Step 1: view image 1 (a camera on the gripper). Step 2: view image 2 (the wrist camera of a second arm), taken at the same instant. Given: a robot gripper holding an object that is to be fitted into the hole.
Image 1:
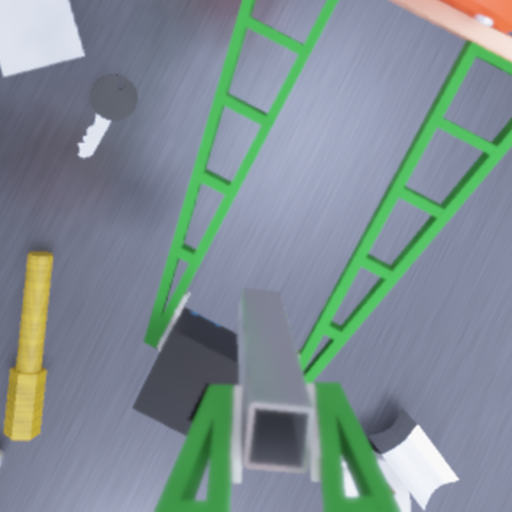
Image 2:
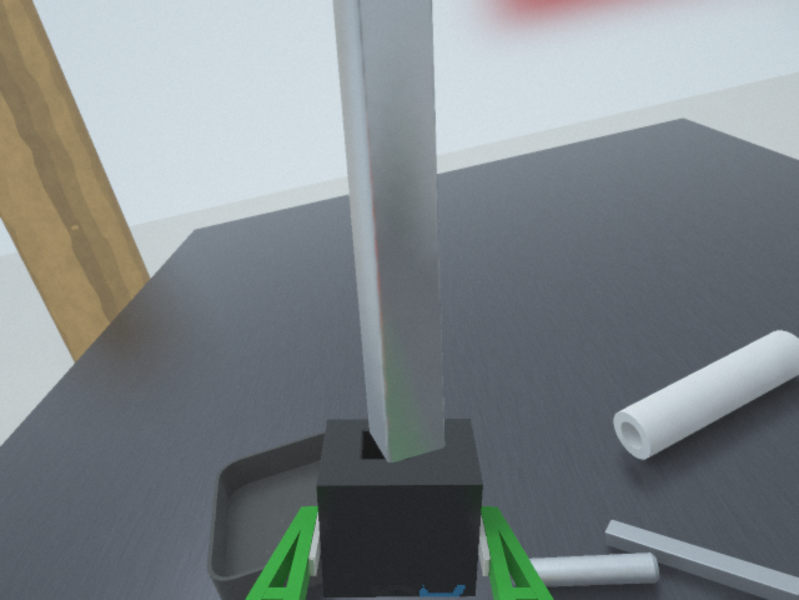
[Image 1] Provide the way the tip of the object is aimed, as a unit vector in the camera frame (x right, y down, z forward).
[-0.07, 0.02, 1.00]
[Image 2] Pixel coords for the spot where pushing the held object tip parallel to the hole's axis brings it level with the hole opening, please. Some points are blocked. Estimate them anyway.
(405, 561)
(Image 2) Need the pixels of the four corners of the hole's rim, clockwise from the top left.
(363, 429), (408, 429), (409, 457), (361, 458)
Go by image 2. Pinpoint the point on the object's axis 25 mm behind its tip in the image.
(398, 300)
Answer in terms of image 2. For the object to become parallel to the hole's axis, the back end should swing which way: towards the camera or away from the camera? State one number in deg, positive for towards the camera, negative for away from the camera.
0
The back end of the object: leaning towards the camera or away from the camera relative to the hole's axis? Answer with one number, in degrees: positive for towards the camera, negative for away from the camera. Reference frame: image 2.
0
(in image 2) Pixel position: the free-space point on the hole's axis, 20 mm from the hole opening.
(384, 369)
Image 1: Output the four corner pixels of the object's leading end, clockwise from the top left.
(241, 287), (280, 291), (276, 331), (236, 327)
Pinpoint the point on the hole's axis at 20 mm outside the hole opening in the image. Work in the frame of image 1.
(210, 434)
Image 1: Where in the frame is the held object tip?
(258, 309)
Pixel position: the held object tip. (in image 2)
(406, 438)
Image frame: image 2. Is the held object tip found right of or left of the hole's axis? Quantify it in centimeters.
0.40 cm right
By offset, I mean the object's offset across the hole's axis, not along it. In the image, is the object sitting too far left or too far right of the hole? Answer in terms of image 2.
Right
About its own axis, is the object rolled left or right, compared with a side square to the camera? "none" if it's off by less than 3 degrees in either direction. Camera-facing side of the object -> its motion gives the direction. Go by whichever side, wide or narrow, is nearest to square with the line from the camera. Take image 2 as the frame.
right
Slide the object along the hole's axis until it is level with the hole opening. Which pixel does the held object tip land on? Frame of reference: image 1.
(260, 290)
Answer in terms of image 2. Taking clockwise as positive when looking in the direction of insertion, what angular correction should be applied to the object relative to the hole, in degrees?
21°
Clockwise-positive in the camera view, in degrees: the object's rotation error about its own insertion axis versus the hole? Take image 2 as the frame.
-21°
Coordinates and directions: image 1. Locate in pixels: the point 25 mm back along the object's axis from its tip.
(262, 334)
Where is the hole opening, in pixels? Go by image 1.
(214, 410)
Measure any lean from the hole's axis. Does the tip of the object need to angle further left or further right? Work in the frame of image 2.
Further left
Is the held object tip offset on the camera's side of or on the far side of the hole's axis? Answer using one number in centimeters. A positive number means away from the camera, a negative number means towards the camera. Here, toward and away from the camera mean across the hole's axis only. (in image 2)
-3.54
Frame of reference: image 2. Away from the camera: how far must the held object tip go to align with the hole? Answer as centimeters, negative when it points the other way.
3.54
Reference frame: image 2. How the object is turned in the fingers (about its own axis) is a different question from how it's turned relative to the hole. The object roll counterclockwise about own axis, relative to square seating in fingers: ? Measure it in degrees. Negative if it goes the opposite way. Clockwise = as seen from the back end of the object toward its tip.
-8
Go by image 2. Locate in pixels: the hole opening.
(385, 443)
